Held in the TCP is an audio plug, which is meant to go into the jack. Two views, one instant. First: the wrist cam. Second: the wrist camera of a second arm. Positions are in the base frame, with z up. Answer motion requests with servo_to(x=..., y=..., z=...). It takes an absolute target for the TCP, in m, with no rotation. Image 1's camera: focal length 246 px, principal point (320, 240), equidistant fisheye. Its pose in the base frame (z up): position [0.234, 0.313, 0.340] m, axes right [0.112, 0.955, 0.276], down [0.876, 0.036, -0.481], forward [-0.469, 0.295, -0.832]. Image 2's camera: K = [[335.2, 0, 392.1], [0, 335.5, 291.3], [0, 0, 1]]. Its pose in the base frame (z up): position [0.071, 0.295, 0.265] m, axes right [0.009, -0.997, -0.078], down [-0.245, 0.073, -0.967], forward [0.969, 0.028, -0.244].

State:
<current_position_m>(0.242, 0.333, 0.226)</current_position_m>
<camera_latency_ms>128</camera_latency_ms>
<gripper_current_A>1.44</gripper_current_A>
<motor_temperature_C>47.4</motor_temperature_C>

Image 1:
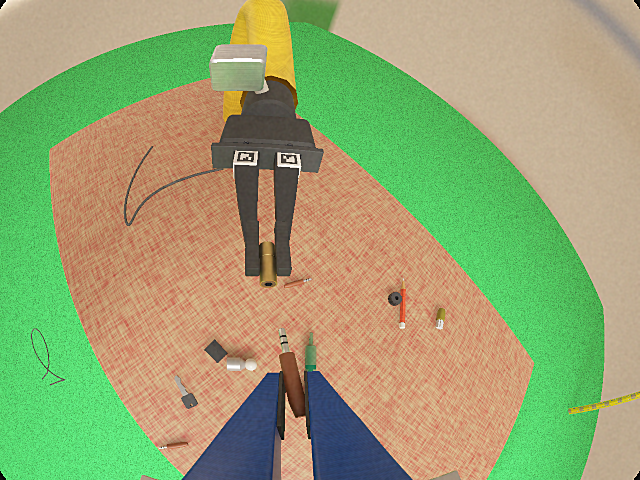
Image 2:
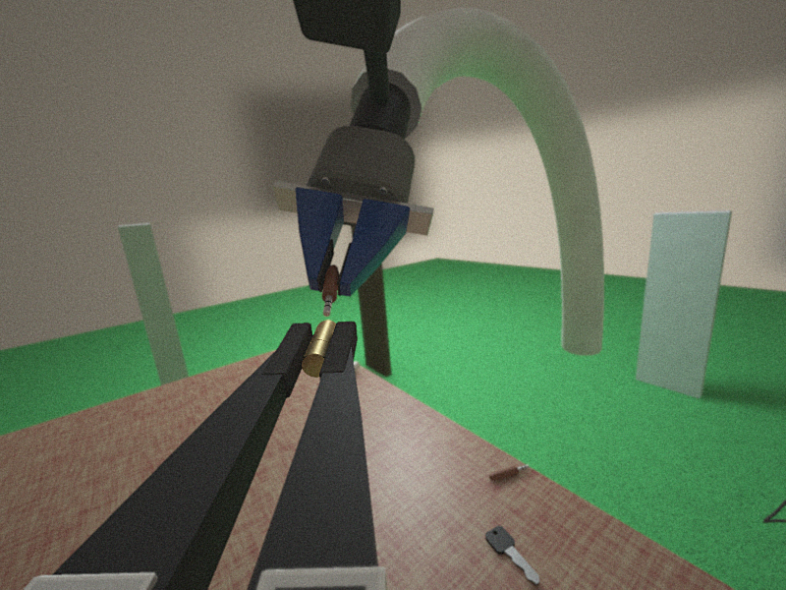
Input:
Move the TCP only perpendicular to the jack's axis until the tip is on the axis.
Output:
servo_to(x=0.242, y=0.328, z=0.229)
